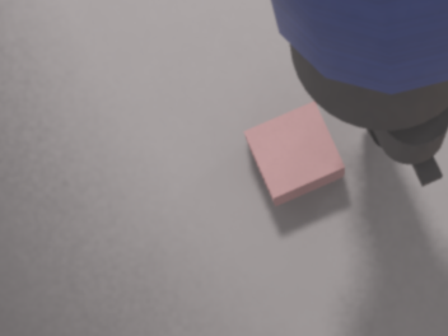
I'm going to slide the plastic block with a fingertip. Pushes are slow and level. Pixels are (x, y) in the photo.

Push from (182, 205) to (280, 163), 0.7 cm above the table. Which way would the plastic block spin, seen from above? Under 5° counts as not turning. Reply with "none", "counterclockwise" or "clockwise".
none
